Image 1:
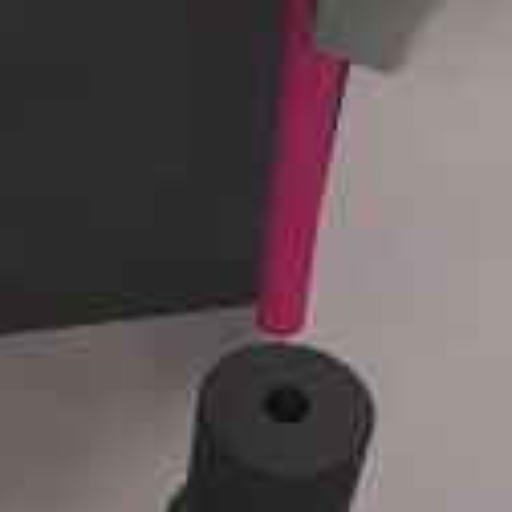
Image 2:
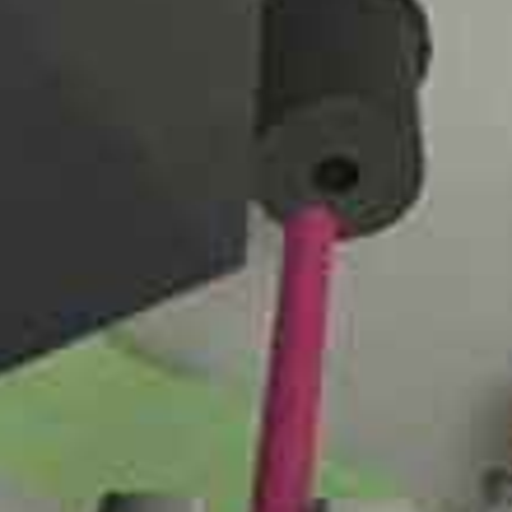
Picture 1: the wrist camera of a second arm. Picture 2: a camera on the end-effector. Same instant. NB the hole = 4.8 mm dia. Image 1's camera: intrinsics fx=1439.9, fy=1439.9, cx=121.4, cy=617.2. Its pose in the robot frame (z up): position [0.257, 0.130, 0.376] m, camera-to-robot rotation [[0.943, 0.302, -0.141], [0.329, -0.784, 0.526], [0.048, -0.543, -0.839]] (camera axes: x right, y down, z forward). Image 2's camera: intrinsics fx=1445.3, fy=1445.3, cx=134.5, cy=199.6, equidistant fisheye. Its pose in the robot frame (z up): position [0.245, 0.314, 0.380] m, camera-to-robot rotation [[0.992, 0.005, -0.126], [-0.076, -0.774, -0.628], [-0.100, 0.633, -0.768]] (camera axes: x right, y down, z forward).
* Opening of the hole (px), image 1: (287, 404)
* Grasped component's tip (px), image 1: (280, 321)
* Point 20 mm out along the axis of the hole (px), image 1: (320, 251)
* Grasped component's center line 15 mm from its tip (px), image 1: (295, 191)
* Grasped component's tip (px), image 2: (310, 227)
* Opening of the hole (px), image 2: (336, 175)
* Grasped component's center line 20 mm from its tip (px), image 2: (293, 383)
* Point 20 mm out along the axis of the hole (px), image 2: (337, 318)
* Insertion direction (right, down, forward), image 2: [0.10, -0.63, 0.77]
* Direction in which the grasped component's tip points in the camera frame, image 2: [0.16, -0.62, 0.77]
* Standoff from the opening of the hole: 9.3 mm
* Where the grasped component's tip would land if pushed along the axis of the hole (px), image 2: (310, 164)
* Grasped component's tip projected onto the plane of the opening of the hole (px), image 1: (267, 388)
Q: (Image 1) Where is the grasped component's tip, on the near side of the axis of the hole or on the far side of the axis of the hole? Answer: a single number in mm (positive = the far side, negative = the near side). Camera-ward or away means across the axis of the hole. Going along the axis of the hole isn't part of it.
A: 1.7
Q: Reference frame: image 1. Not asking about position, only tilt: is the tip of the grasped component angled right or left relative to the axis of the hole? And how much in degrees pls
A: Right, 3 deg
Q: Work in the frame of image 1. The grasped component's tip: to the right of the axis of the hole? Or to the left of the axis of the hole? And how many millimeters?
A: Left, 2.3 mm
